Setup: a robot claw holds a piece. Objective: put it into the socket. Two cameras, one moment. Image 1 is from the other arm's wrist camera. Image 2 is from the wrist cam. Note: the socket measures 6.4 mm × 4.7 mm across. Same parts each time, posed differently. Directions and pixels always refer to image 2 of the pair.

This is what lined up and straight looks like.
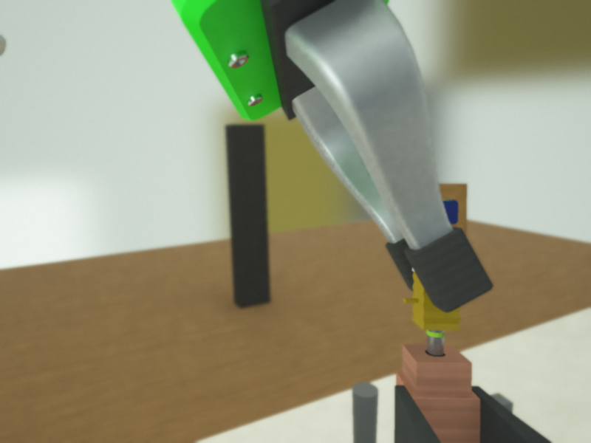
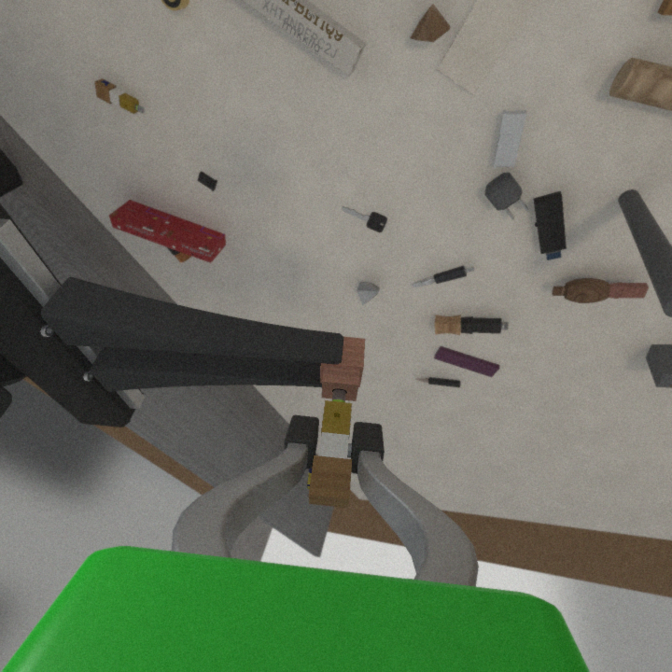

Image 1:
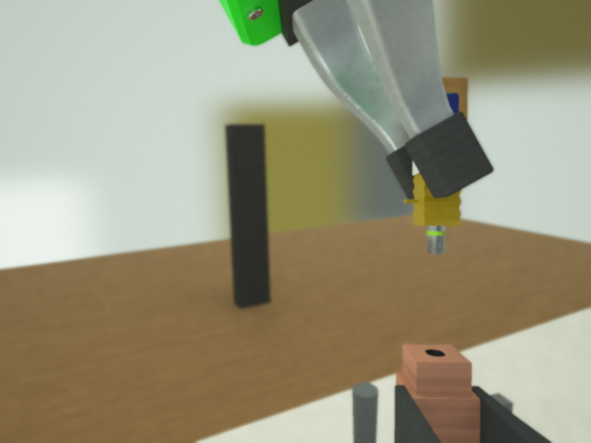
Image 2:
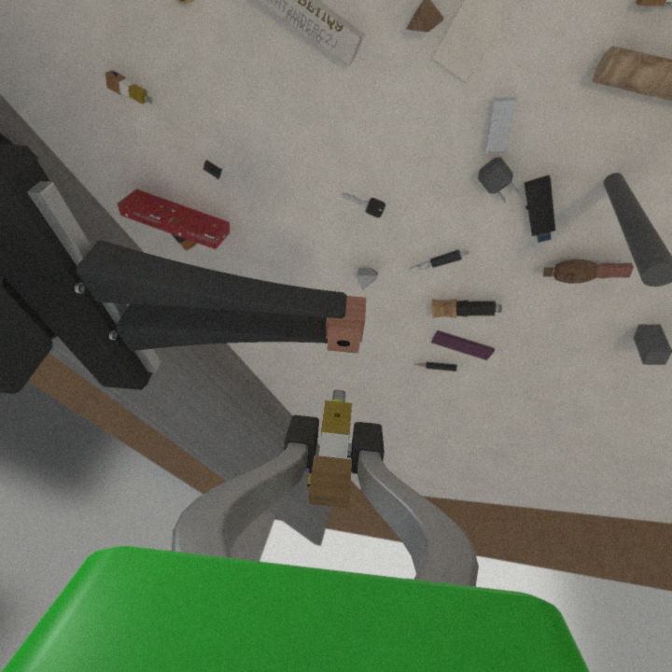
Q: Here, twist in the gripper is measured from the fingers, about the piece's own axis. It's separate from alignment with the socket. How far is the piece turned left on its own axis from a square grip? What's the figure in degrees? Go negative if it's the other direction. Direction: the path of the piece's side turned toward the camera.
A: 0
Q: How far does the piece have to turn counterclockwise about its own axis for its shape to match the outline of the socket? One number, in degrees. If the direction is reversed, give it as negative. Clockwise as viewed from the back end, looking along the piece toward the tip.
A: 0
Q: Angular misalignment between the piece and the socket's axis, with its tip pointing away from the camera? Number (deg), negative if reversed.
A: 0
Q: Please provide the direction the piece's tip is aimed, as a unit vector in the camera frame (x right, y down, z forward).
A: [0.09, -0.77, 0.63]
